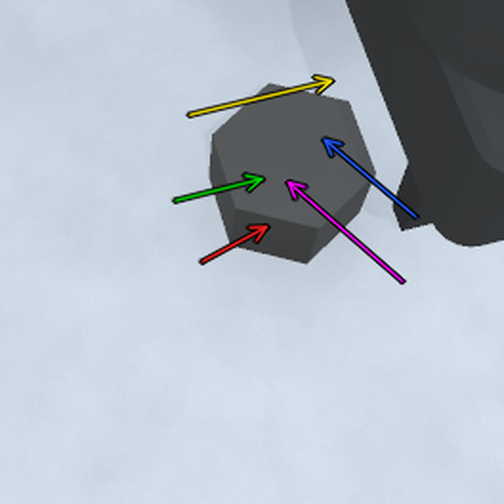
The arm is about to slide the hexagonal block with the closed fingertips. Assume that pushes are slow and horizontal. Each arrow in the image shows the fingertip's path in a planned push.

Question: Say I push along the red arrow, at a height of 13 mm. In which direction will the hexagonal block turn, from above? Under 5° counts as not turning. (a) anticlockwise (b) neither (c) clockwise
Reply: a
